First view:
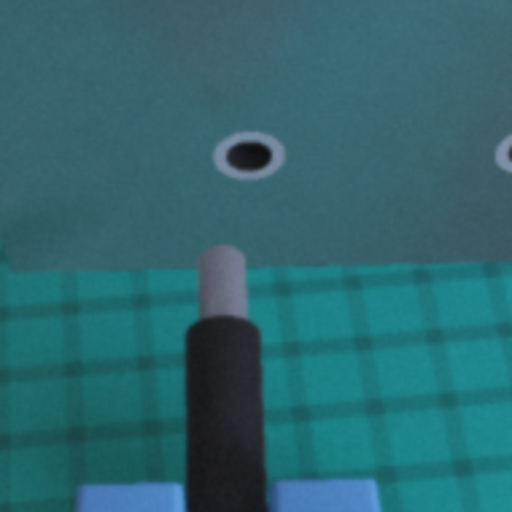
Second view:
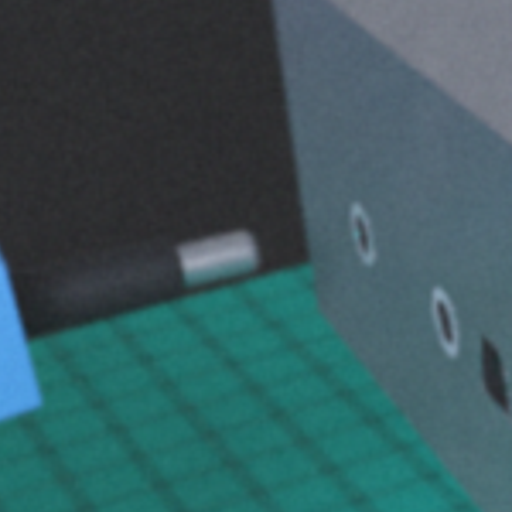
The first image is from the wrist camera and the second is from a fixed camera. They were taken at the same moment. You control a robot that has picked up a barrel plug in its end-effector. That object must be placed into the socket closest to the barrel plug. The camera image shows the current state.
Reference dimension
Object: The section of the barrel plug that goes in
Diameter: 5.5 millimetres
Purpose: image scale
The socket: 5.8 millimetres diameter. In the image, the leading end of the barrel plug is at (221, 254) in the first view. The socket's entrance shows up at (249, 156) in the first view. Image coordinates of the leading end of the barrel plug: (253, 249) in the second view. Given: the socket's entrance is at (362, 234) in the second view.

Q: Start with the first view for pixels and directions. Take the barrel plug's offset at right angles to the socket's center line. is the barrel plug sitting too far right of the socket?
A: no

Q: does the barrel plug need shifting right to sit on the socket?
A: yes

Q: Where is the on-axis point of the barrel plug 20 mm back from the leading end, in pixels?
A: (224, 406)

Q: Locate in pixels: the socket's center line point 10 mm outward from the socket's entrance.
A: (251, 222)

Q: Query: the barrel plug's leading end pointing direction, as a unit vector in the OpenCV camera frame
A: [-0.02, -0.90, 0.44]

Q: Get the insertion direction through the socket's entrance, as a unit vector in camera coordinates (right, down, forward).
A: [-0.02, -0.90, 0.44]

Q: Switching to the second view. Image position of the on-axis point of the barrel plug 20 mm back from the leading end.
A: (107, 284)

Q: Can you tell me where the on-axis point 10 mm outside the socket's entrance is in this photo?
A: (292, 251)

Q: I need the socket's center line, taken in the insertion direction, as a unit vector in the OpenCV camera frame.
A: [0.92, -0.20, 0.34]

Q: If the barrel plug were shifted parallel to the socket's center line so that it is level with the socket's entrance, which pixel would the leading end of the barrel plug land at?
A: (354, 225)

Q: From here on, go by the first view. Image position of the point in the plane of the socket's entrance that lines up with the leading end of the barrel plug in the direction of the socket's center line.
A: (219, 156)
